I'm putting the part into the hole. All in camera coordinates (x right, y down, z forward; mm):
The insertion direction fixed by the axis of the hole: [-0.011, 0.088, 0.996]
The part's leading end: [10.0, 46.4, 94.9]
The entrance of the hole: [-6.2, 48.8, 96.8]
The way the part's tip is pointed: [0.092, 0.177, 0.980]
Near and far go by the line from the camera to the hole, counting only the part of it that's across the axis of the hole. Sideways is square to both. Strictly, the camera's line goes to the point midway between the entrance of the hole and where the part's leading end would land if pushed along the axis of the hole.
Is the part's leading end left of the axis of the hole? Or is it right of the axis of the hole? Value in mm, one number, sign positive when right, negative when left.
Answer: 16.4
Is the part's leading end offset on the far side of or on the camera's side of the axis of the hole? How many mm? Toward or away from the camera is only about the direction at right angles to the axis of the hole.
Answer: 0.9 mm to the camera's side
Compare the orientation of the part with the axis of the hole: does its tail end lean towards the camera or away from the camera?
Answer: towards
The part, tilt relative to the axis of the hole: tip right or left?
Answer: right
